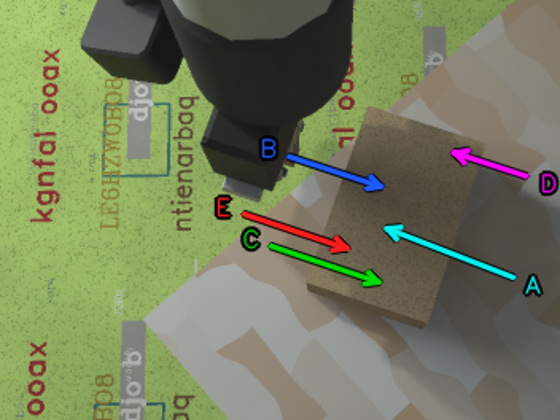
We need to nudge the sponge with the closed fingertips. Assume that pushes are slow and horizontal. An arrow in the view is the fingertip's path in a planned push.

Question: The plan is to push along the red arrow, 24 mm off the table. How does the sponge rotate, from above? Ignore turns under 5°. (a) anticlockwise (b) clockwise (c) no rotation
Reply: a
